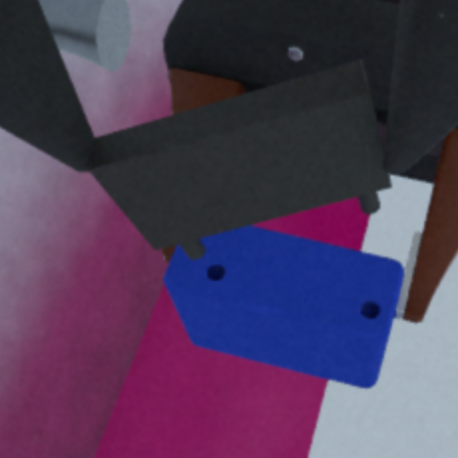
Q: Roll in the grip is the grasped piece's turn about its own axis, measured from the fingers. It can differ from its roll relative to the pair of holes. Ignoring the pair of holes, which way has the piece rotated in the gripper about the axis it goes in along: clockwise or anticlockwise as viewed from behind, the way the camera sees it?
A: anticlockwise
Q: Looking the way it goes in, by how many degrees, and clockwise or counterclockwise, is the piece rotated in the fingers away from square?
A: It's rotated 8° counterclockwise away from square.
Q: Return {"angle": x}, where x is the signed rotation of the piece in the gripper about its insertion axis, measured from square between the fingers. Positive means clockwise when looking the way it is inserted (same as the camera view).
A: {"angle": -8}
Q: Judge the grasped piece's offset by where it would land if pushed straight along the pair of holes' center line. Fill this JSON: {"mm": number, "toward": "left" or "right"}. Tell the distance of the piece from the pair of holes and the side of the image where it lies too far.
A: {"mm": 1, "toward": "left"}
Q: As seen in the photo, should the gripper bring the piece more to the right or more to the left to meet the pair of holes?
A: It should bring it more to the right.
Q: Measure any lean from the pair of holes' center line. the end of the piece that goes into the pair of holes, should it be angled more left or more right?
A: left
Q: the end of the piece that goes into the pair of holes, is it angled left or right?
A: right
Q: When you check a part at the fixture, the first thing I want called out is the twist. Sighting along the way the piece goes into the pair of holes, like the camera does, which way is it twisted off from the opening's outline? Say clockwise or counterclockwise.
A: counterclockwise
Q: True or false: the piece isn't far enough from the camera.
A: False
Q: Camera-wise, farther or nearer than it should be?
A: Farther
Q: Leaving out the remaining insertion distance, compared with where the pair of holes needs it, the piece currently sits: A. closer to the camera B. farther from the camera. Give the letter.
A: B
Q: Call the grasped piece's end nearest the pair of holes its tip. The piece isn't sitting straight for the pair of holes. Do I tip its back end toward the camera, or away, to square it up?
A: Toward
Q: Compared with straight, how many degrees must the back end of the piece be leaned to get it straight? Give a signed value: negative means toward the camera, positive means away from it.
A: -6°
